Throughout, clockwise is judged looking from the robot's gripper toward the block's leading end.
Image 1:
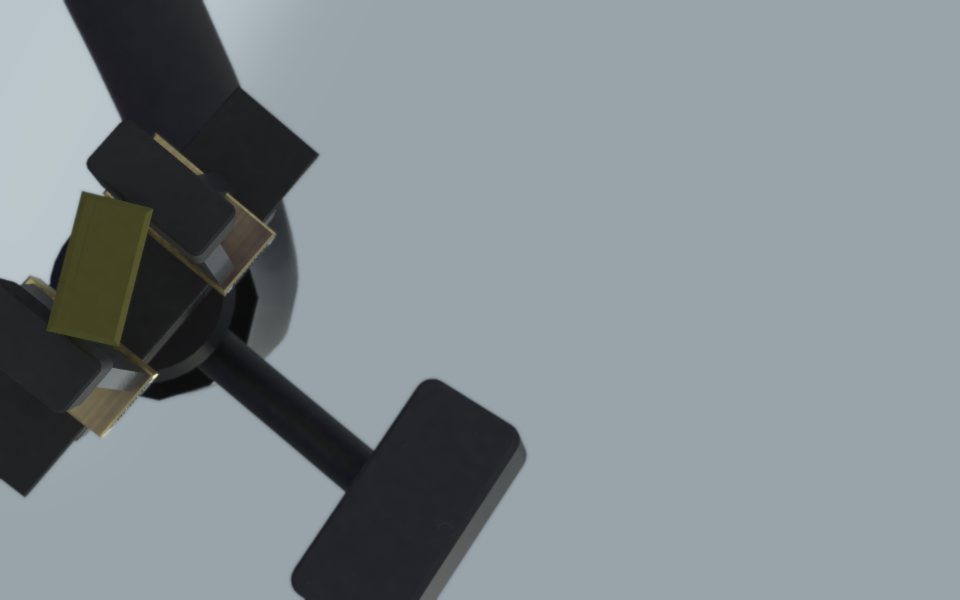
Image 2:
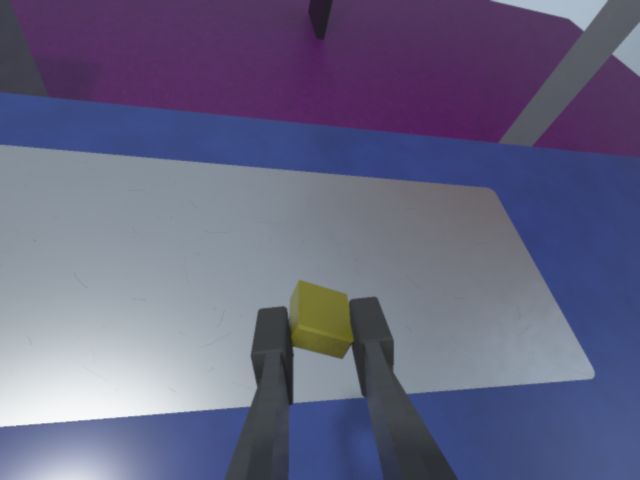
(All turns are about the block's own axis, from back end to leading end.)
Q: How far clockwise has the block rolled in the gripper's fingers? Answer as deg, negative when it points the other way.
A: 26
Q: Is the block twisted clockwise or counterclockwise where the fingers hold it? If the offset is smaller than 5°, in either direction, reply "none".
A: clockwise
